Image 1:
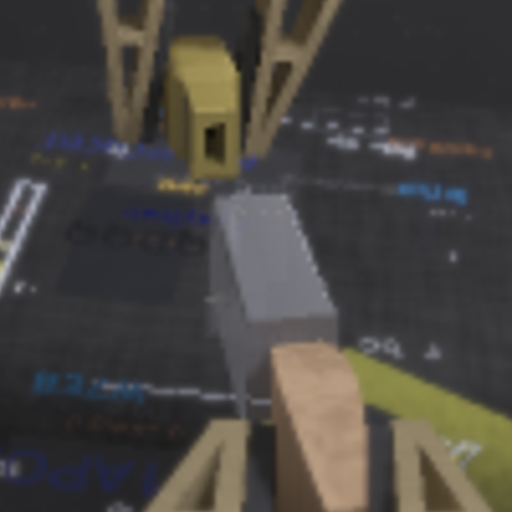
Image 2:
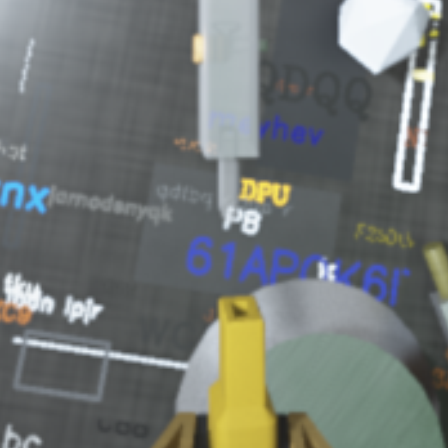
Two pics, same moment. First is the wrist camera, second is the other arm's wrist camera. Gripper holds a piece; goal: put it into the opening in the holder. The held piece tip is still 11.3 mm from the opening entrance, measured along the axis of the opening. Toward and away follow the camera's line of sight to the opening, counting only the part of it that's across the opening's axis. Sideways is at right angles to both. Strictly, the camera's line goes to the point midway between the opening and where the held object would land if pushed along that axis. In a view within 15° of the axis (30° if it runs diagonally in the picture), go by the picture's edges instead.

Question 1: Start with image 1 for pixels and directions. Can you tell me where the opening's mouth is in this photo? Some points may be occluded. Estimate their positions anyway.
(215, 144)

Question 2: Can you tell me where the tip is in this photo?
(237, 206)

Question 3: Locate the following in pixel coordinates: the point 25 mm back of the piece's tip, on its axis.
(270, 308)

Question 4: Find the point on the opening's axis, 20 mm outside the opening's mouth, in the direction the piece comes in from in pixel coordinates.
(236, 207)

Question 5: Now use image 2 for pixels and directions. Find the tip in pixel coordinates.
(228, 219)

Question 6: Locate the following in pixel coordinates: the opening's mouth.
(240, 308)

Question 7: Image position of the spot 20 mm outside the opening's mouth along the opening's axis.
(239, 164)

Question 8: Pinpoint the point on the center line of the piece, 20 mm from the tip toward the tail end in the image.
(228, 80)

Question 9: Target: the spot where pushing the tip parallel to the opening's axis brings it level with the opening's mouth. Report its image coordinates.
(229, 298)

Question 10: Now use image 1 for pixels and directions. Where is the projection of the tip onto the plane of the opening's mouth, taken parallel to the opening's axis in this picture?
(225, 171)

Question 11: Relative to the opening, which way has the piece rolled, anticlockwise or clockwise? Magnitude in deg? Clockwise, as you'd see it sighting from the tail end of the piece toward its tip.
Hard to tell from this view: probably between 17° clockwise and 12° anticlockwise. I'd look again from closer, or from another side.

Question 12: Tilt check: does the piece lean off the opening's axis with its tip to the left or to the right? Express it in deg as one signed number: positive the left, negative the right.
-1

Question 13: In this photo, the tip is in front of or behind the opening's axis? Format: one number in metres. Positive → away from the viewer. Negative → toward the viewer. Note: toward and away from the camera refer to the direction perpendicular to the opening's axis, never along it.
0.0033

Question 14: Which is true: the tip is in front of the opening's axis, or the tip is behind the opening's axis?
Behind
